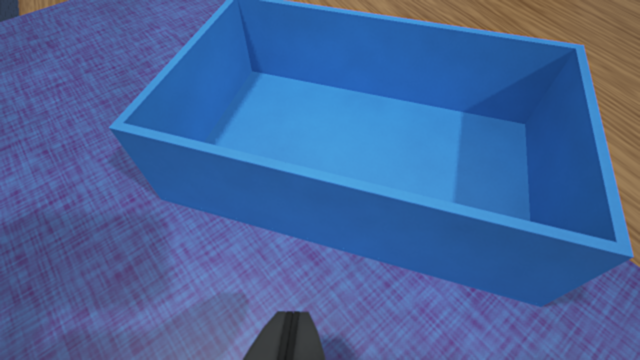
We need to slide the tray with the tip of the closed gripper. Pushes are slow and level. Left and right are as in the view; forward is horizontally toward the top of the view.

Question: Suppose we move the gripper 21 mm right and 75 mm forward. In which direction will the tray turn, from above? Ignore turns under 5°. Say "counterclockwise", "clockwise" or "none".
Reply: none

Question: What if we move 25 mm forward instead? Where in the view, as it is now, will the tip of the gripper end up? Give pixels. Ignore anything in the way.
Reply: (296, 244)

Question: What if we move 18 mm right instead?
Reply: (352, 317)

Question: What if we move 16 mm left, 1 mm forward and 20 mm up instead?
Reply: (228, 293)

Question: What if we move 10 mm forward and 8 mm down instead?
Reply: (296, 291)

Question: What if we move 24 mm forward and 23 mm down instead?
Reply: (300, 269)
